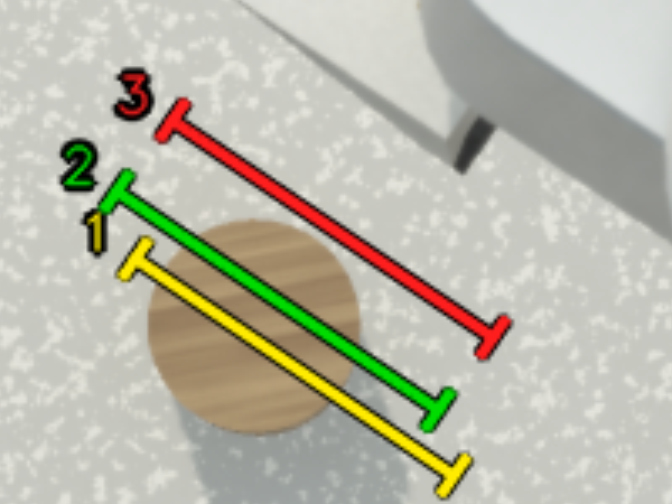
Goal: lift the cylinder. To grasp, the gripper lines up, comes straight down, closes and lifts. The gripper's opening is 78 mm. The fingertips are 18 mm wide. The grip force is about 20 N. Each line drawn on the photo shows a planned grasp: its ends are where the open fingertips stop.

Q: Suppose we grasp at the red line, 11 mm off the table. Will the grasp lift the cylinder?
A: No
